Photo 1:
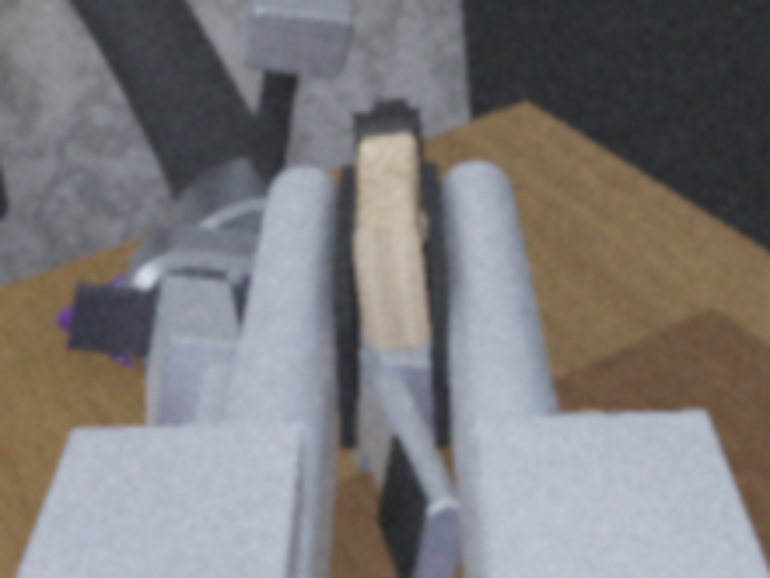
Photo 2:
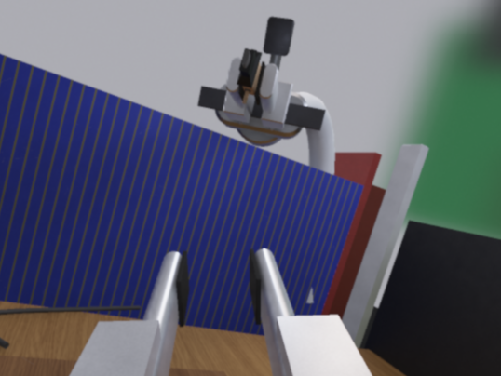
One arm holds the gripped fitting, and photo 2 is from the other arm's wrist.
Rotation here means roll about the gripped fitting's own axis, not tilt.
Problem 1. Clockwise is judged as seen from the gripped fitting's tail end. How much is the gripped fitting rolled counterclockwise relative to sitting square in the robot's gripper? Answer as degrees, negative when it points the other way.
4
